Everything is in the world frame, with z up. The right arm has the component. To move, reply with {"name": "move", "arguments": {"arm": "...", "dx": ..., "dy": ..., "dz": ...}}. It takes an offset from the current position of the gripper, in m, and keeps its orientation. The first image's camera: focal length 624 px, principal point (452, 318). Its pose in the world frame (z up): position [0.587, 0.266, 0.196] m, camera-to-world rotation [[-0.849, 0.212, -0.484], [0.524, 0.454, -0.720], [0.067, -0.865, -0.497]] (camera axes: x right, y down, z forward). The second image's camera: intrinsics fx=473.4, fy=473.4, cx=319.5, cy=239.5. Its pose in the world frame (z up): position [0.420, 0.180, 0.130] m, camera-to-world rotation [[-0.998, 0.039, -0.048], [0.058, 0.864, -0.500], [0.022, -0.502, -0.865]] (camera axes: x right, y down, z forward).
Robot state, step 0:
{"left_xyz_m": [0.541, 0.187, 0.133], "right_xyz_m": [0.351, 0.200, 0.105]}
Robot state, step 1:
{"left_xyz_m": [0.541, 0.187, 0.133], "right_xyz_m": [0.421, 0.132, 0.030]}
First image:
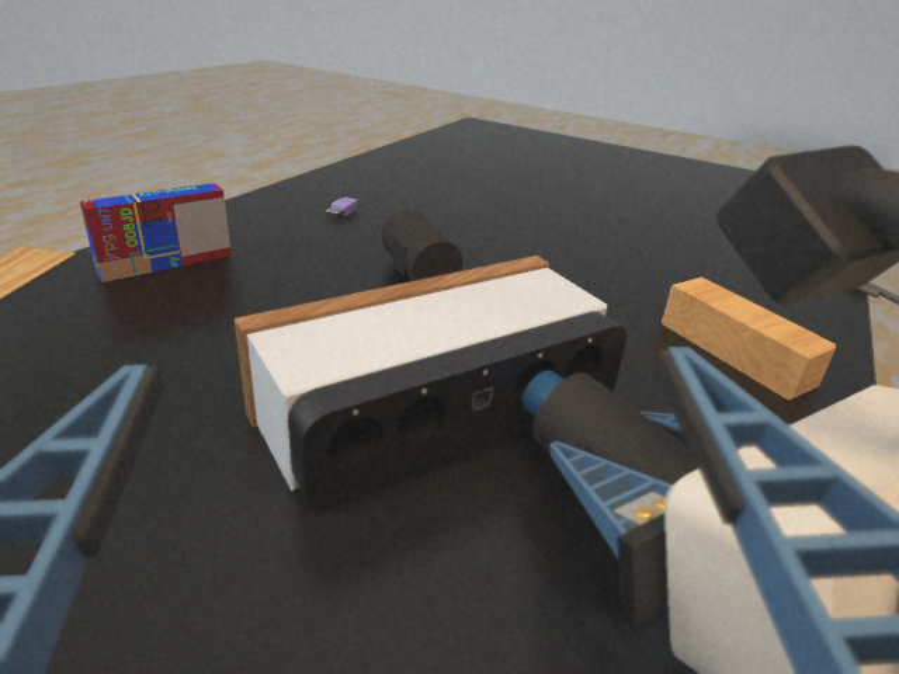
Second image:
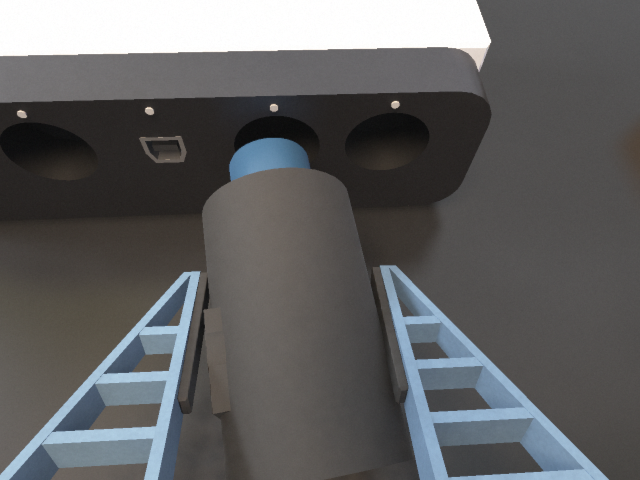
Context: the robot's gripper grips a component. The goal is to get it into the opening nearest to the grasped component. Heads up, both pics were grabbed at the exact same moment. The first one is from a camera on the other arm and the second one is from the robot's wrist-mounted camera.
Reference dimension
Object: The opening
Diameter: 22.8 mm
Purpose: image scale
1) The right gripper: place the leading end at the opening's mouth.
{"name": "move", "arguments": {"arm": "right", "dx": -0.002, "dy": -0.005, "dz": 0.000}}

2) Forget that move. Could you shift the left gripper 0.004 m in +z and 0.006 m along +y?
{"name": "move", "arguments": {"arm": "left", "dx": 0.000, "dy": 0.006, "dz": 0.004}}
